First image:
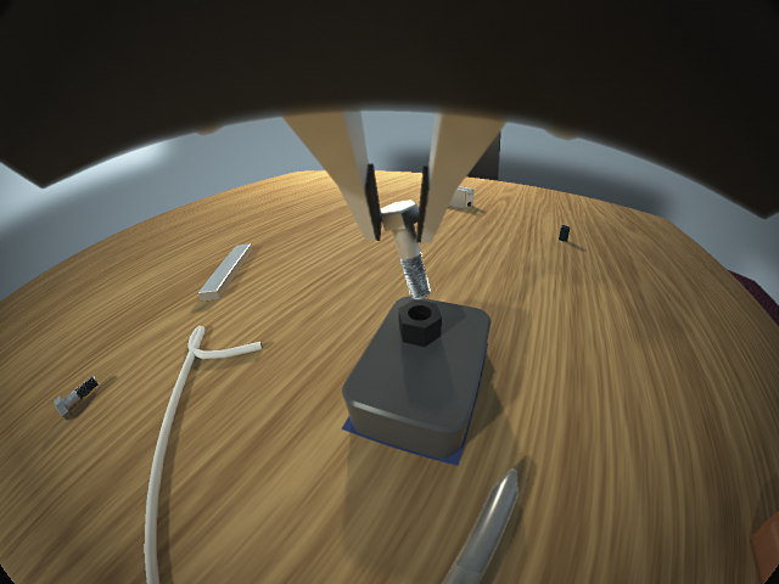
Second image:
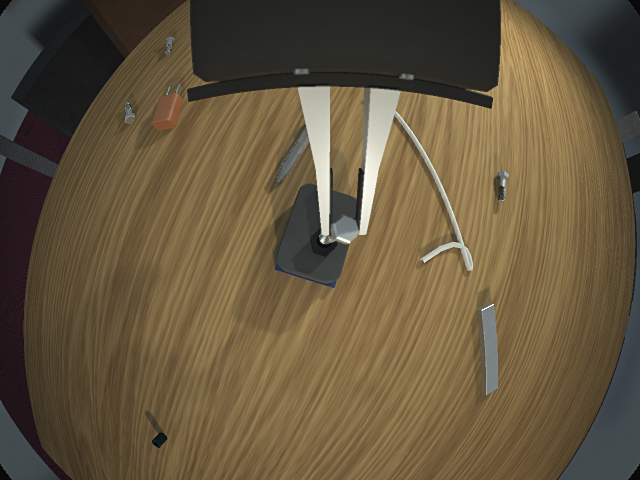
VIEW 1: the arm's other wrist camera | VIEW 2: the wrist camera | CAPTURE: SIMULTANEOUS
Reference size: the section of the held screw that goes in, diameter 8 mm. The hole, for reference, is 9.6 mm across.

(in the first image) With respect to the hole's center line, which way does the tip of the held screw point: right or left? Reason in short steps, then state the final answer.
Tip at [420, 293]
30 mm back along its center line: [400, 219]
If it were straight, that would be at [420, 219]
The difference has a component of 19.6 px left
At about 3.02 px/mm, that's 19.6 / 3.02 = 6.5 mm
Its tail end leans asin(6.5 / 30) = 13° that way, so its tip points right
Final answer: Right

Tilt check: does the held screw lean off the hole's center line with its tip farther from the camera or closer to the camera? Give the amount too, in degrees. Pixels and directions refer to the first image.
5° closer
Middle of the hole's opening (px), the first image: [419, 312]
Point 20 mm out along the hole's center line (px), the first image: [419, 269]
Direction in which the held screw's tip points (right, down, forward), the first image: [0.27, 0.84, 0.48]
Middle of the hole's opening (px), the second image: [324, 240]
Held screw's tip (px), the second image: [325, 238]
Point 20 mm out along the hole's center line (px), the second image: [327, 233]
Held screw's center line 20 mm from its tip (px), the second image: [336, 233]
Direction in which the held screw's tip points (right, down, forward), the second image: [-0.29, 0.12, 0.95]
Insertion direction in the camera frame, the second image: [-0.07, 0.21, 0.98]
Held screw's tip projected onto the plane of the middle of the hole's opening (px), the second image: [323, 241]
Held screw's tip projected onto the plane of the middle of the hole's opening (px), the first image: [420, 312]
